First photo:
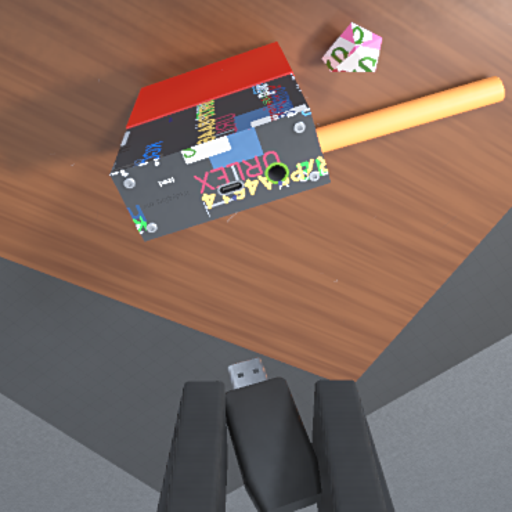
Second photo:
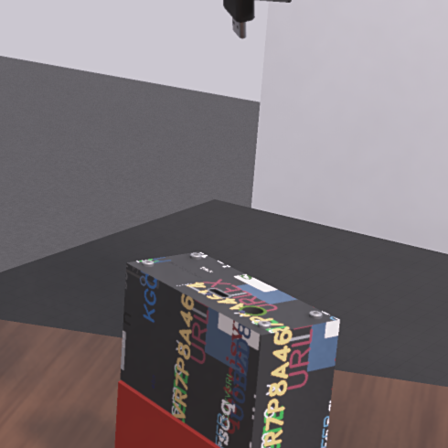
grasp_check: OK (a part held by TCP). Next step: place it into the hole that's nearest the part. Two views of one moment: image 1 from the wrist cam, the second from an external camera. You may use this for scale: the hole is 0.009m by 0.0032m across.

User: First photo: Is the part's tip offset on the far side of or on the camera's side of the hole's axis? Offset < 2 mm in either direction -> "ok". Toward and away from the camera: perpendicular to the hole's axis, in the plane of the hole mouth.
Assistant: ok

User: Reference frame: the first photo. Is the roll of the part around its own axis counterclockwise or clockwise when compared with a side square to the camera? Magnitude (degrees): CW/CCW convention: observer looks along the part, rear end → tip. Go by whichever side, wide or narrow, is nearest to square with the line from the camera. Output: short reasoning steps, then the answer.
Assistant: Across its tip, its midline runs from [227, 368] to [260, 359]
Square to the camera, that would run from [227, 369] to [260, 357]
So it's rolled about 12° clockwise
So: 12° clockwise

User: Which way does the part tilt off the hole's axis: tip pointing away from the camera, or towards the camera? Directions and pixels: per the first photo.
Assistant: Towards

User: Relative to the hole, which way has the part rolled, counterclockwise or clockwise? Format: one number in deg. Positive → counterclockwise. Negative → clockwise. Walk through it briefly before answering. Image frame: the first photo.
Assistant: Across its tip, its midline runs from [227, 368] to [260, 359]
Matched to the hole, that would run from [227, 370] to [259, 356]
So it's rolled about 18° clockwise
So: -18

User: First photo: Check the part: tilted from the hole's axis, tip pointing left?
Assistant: Yes

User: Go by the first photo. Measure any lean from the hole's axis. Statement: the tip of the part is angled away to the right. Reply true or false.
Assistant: false
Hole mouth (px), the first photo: [230, 187]
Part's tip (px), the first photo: [243, 363]
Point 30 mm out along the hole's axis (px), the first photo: [234, 230]
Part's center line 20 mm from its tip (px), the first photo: [272, 447]
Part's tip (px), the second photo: [239, 33]
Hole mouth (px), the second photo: [218, 293]
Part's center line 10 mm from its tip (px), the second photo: [238, 4]
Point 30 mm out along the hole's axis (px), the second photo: [225, 207]
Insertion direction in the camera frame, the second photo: [-0.04, 0.95, 0.31]
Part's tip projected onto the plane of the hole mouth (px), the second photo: [219, 293]
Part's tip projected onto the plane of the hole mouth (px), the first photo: [230, 187]
